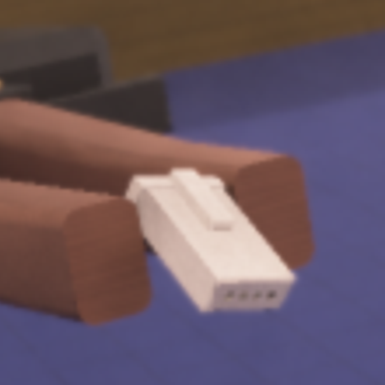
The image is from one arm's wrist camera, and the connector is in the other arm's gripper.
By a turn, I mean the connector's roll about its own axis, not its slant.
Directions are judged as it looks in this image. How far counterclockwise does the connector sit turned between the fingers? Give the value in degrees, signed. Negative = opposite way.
-17

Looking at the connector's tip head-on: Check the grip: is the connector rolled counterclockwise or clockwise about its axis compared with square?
Clockwise

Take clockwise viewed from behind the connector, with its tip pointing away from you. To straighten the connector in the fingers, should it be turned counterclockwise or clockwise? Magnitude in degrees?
Clockwise, 17°

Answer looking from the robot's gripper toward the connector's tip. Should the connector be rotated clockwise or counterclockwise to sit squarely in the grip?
Clockwise
